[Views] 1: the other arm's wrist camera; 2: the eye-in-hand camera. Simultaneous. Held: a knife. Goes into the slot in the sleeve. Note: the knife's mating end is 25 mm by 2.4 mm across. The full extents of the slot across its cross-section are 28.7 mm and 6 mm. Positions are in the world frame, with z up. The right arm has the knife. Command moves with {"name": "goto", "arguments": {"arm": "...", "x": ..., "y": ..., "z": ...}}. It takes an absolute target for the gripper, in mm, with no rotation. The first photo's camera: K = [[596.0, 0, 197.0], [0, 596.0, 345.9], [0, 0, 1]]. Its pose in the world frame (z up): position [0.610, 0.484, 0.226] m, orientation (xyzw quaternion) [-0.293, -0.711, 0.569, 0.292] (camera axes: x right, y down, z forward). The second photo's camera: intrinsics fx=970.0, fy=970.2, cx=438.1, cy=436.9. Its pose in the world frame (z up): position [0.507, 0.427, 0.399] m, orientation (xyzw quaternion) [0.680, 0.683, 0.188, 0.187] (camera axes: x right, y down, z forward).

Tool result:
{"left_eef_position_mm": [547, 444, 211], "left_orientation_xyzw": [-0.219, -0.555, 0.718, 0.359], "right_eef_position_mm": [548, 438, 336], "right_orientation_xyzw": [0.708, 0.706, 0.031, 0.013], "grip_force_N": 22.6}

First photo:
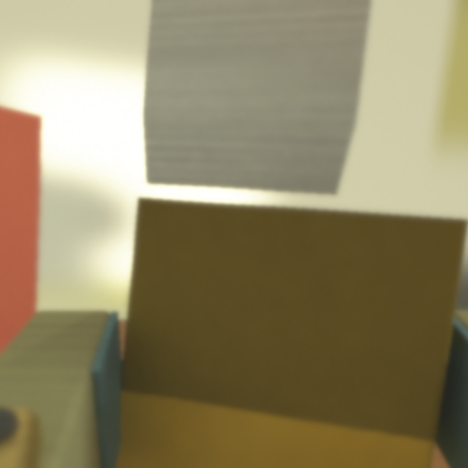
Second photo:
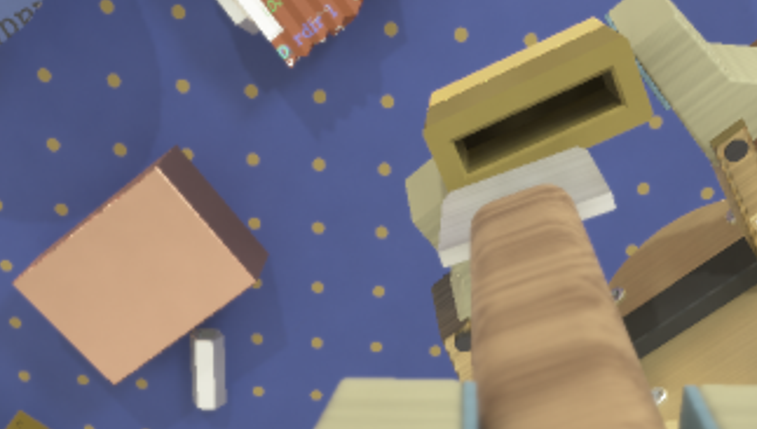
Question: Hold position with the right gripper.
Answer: {"name": "goto", "arguments": {"arm": "right", "x": 548, "y": 438, "z": 336}}
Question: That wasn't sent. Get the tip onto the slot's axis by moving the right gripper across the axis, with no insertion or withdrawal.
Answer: {"name": "goto", "arguments": {"arm": "right", "x": 540, "y": 442, "z": 336}}
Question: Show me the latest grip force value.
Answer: 22.6 N
